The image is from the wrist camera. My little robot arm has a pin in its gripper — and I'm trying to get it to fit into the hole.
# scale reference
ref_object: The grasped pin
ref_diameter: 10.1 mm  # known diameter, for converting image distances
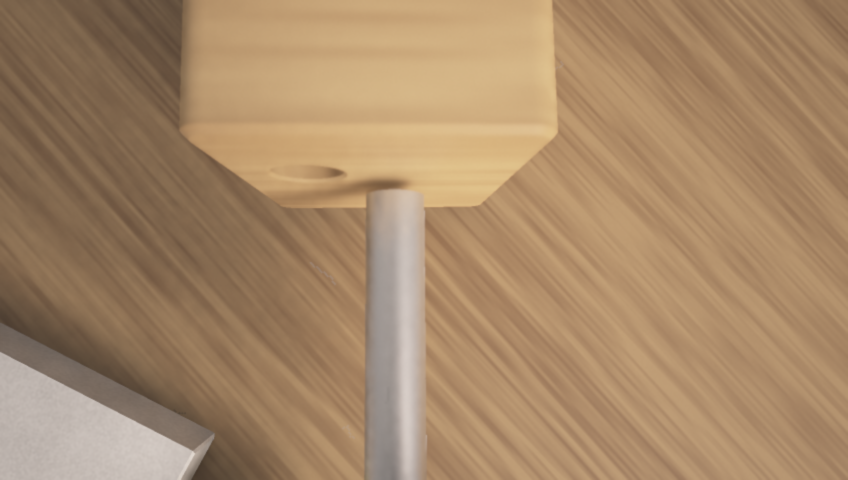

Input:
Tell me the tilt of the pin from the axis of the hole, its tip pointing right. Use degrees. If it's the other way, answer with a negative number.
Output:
1
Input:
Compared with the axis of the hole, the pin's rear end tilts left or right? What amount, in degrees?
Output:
left, 1 deg
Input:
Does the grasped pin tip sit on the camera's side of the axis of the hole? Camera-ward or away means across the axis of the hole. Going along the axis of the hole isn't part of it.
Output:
no
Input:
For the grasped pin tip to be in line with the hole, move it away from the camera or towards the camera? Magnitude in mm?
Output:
towards, 4 mm
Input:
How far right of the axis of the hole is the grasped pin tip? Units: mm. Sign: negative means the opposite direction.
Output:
14
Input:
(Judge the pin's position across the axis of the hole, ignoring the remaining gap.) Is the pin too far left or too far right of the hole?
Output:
right
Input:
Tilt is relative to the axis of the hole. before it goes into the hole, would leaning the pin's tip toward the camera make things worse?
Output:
no
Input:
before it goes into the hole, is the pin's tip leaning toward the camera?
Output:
no
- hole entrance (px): (307, 174)
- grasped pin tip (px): (395, 196)
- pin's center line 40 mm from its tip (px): (395, 436)
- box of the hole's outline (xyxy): [270, 165, 344, 181]
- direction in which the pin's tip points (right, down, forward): [-0.01, -0.99, 0.12]
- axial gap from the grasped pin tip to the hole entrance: 3 mm
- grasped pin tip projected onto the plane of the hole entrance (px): (394, 181)
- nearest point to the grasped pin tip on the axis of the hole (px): (307, 190)
